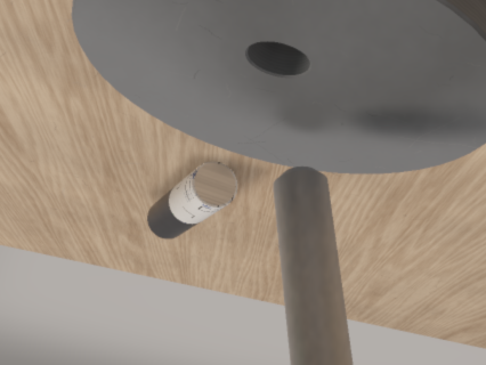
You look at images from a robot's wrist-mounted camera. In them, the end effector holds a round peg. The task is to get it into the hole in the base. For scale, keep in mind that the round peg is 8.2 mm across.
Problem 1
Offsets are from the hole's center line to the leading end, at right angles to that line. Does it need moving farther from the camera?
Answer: No.
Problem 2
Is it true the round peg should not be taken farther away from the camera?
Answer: Yes
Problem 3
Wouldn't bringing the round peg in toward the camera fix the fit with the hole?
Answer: Yes
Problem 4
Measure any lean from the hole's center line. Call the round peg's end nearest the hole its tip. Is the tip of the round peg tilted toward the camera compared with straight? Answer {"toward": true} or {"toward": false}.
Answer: {"toward": false}
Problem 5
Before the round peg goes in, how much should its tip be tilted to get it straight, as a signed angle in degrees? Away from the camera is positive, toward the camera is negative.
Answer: -8°
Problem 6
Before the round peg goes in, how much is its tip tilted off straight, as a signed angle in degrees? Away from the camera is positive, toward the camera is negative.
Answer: +8°
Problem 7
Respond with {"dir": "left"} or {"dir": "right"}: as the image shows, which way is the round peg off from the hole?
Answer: {"dir": "right"}
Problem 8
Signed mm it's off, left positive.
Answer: -6.4 mm
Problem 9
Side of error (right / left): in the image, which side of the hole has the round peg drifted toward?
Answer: Right
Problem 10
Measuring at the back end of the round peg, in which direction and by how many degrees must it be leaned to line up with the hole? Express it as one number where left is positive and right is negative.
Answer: +16°
